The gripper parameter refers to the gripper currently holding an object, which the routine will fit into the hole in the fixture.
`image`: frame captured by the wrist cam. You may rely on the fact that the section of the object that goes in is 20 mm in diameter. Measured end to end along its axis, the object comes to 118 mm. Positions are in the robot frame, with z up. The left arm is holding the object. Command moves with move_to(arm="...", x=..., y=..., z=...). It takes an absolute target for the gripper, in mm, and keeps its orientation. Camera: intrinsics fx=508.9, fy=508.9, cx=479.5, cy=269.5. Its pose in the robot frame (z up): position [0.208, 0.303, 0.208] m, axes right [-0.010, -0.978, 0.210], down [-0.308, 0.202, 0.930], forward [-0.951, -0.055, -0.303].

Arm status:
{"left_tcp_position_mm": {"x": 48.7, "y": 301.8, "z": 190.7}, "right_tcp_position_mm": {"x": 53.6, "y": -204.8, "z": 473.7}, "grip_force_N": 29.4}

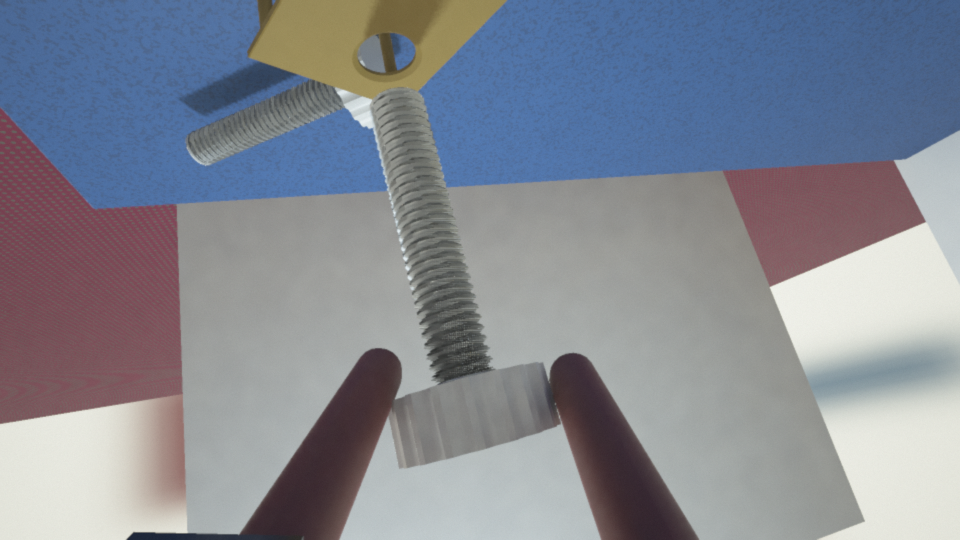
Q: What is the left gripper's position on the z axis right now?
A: 190.7 mm

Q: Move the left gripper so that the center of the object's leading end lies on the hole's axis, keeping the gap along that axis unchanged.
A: move_to(arm="left", x=47.7, y=301.8, z=190.7)

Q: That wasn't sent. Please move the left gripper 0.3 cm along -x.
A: move_to(arm="left", x=45.7, y=301.8, z=190.7)
